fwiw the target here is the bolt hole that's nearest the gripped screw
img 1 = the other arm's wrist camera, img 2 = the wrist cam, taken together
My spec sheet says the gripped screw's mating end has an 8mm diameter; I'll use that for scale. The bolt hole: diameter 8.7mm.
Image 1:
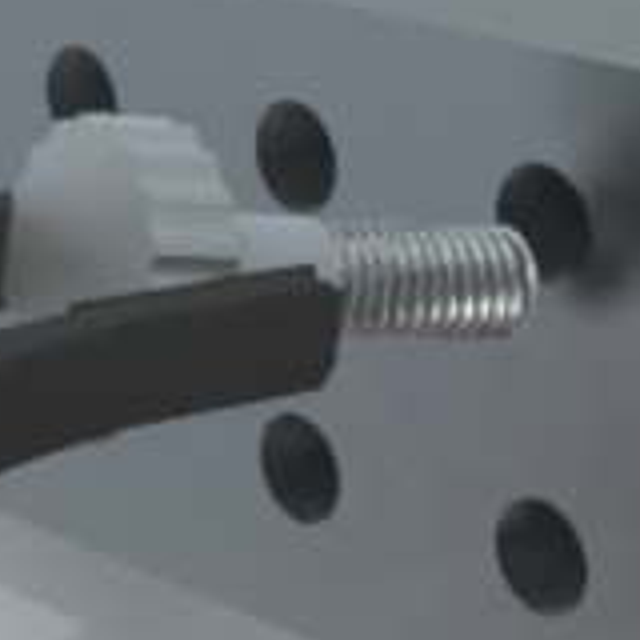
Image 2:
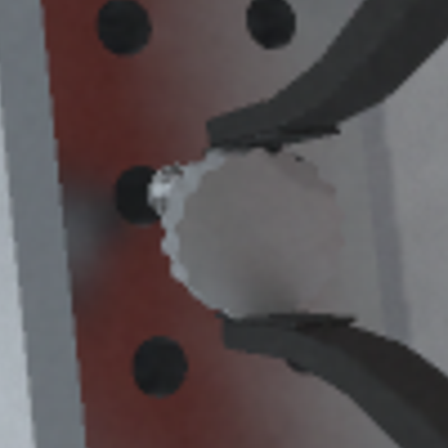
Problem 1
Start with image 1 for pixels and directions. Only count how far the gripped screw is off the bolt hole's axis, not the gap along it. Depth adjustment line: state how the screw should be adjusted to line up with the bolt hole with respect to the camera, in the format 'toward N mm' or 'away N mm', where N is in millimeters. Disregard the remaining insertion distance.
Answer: toward 1 mm
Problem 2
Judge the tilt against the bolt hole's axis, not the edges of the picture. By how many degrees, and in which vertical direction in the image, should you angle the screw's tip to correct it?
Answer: 16° up
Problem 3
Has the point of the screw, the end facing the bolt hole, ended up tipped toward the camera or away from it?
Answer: Toward the camera
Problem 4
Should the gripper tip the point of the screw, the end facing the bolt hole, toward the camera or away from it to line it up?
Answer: Away from it
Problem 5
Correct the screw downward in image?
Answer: No
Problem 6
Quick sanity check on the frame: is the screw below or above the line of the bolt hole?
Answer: Below
